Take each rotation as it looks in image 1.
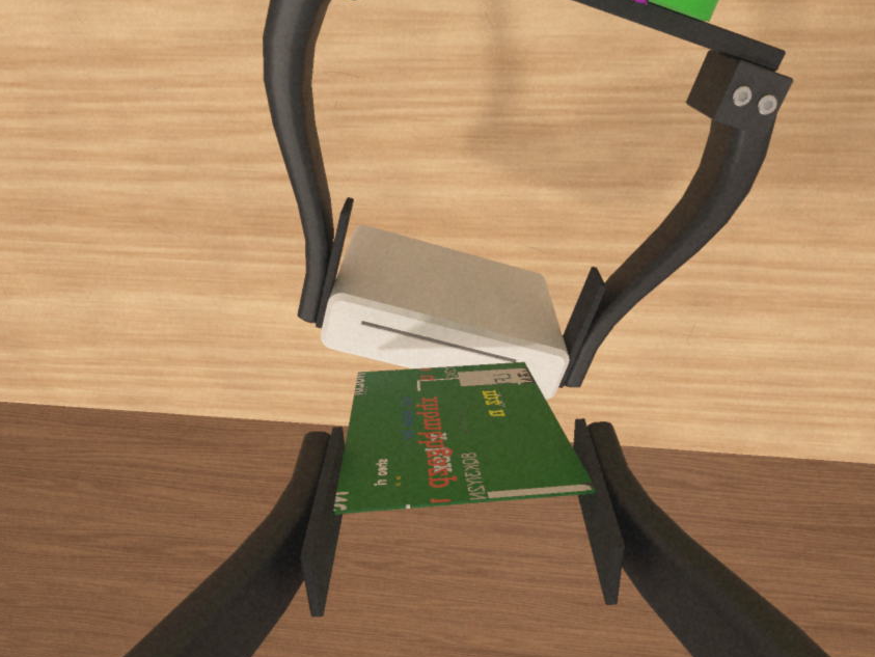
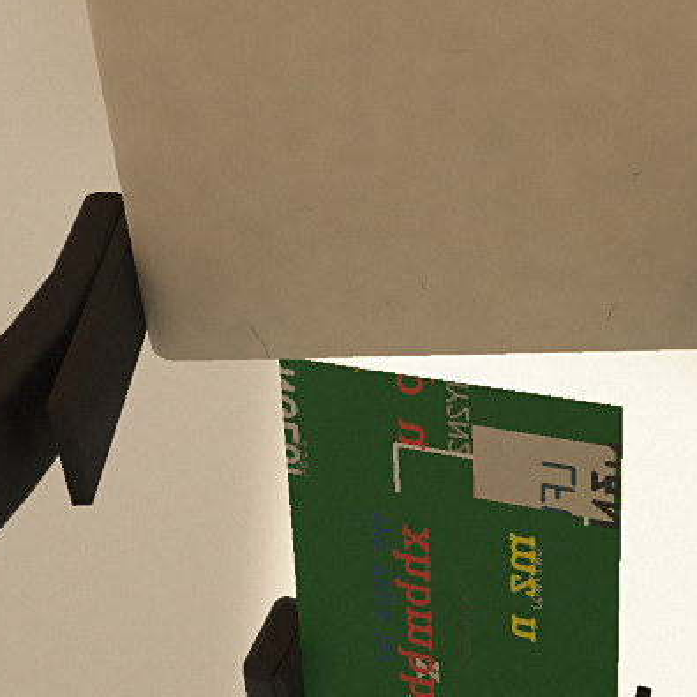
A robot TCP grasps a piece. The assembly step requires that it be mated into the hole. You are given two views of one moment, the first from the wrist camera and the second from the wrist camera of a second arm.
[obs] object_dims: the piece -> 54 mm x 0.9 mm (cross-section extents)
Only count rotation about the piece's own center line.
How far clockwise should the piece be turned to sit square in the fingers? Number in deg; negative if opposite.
0
